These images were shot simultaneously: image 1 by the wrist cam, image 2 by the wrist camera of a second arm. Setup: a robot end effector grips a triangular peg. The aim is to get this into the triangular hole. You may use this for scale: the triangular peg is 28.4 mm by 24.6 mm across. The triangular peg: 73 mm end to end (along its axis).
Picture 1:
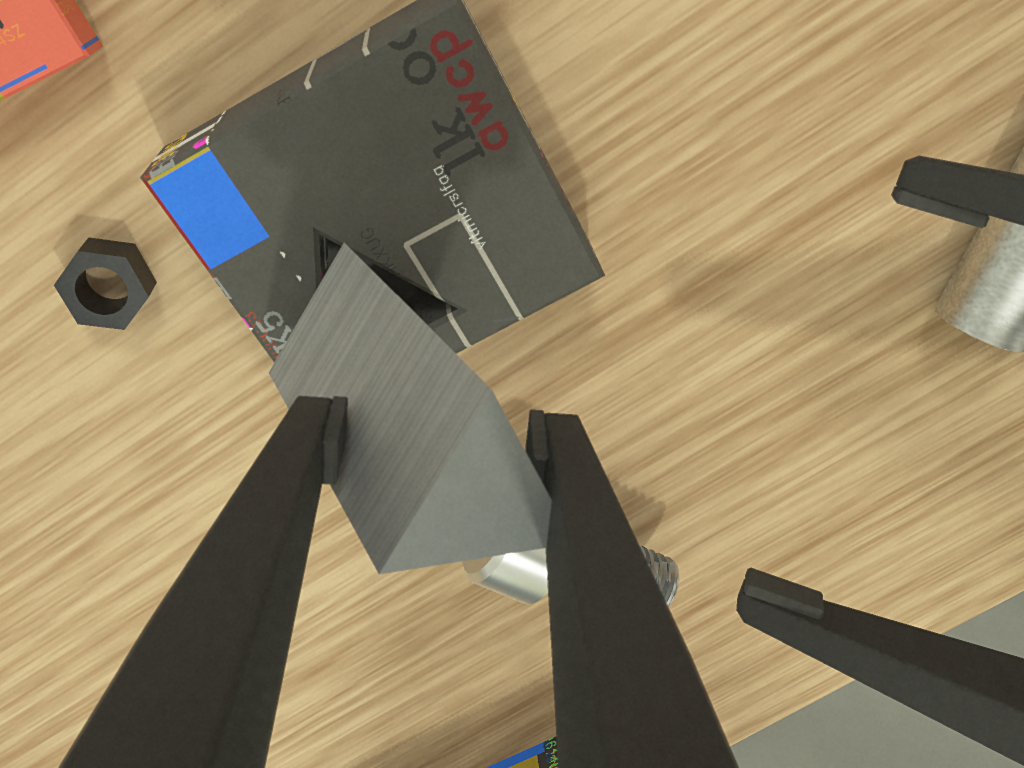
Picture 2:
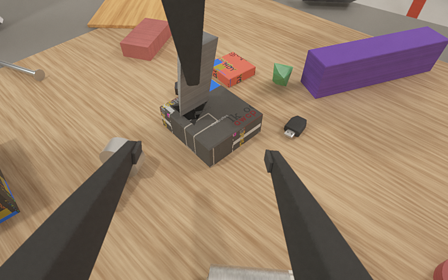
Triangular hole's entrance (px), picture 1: (368, 310)
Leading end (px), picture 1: (343, 326)
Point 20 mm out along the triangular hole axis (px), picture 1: (364, 355)
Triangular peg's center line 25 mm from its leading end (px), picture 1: (380, 373)
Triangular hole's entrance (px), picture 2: (191, 109)
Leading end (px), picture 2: (188, 101)
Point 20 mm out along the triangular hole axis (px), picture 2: (189, 91)
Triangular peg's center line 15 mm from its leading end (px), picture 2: (189, 91)
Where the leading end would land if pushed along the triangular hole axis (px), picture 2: (189, 106)
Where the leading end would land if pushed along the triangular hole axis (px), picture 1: (344, 315)
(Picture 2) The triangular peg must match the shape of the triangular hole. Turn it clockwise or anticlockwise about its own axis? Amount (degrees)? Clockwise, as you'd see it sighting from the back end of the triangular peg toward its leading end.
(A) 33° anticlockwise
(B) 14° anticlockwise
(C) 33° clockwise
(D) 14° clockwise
A
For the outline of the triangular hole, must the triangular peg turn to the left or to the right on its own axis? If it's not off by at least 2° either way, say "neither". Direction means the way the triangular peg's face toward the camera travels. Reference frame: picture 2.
Right
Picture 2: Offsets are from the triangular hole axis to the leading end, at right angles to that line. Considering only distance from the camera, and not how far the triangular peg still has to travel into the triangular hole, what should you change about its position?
Move it closer to the camera
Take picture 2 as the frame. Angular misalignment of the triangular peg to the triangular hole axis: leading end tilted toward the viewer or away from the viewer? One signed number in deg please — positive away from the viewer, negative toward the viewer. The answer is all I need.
17
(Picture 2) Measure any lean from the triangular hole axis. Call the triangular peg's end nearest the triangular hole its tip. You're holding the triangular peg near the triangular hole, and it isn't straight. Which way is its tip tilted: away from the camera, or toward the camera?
away
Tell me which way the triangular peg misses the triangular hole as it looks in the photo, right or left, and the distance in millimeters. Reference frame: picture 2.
Left, 1 millimeter
